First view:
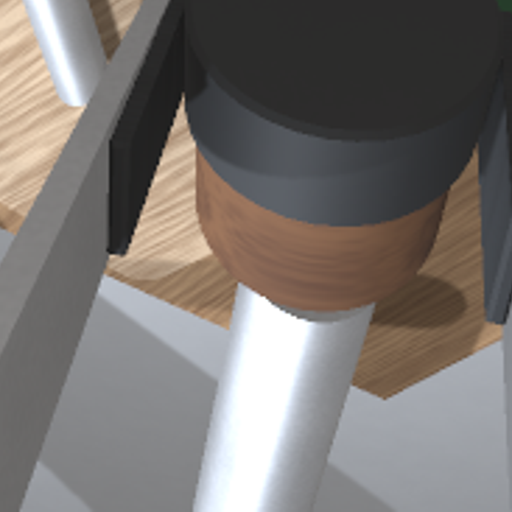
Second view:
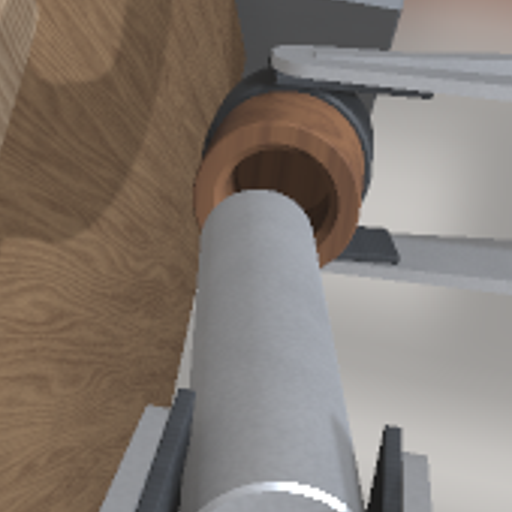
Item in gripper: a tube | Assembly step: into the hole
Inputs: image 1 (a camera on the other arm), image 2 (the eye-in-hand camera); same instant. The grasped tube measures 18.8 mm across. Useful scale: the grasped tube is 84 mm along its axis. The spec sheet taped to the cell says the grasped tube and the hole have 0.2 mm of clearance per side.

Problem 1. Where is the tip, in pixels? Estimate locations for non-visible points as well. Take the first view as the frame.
(314, 259)
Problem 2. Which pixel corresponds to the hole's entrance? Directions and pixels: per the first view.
(317, 195)
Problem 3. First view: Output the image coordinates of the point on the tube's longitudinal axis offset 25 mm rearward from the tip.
(286, 370)
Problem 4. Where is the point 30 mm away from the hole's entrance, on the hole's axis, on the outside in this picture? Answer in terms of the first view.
(300, 319)
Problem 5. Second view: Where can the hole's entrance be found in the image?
(275, 203)
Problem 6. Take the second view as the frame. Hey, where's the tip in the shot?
(257, 243)
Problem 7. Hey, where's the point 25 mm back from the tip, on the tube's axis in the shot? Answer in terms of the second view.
(260, 306)
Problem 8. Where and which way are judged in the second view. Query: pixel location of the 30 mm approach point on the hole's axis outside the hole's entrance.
(254, 276)
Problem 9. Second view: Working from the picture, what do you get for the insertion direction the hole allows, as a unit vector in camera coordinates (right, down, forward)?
[0.16, -0.41, 0.90]
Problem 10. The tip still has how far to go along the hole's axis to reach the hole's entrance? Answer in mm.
16.2 mm
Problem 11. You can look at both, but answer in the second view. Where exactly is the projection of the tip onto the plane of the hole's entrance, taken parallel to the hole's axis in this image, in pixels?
(267, 205)
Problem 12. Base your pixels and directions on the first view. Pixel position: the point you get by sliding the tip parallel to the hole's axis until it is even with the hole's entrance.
(325, 187)
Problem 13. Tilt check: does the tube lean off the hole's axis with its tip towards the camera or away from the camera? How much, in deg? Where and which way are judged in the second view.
5° away
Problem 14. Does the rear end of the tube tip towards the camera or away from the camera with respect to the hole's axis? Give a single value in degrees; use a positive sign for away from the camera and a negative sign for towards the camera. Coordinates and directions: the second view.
-5
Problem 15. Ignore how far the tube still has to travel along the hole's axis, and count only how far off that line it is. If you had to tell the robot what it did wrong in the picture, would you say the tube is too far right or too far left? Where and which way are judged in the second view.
I'd say it's too far left.
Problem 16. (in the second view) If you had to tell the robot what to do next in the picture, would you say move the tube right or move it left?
I'd say move it right.
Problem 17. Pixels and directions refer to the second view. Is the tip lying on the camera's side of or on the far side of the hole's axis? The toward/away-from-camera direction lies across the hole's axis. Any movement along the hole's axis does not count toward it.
far side
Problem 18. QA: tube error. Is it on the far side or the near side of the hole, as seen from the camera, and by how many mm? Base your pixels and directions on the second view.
Far side, 0.9 mm
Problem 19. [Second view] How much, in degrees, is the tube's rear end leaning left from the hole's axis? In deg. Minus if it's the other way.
-7
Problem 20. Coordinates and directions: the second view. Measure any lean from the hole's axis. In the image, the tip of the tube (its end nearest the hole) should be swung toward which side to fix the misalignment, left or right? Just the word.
right
